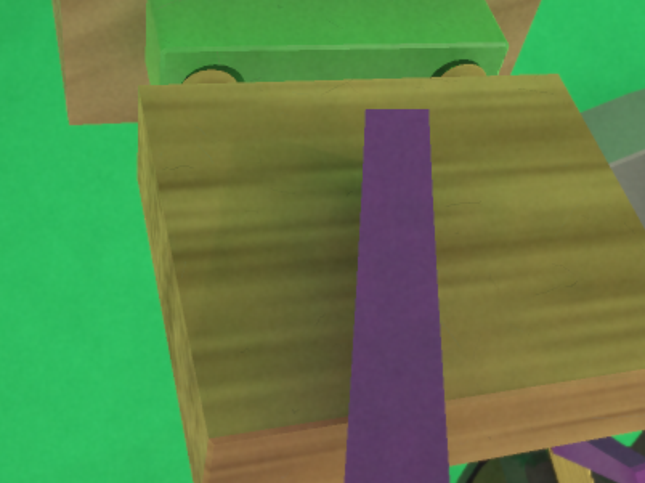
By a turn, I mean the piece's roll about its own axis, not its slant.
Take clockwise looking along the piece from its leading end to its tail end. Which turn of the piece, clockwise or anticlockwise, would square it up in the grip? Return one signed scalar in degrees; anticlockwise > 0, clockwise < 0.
-13
